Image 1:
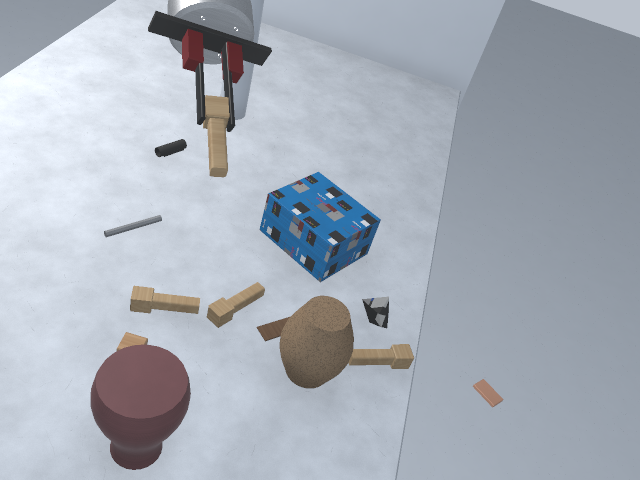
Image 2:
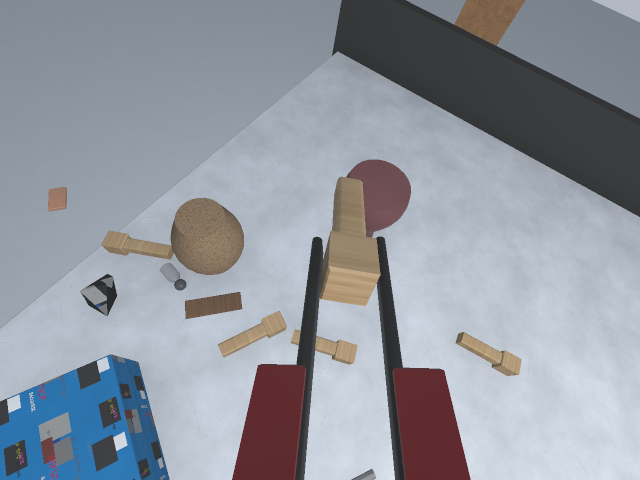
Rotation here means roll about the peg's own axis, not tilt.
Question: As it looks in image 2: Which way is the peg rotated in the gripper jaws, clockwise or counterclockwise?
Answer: Clockwise
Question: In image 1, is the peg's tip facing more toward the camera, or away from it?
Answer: Toward
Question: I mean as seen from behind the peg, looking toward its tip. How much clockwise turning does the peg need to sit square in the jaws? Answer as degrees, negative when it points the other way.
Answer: -14
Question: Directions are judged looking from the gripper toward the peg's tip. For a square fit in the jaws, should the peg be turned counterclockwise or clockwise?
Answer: Counterclockwise
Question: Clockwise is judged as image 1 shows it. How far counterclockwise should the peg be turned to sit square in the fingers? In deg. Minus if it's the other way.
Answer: -14
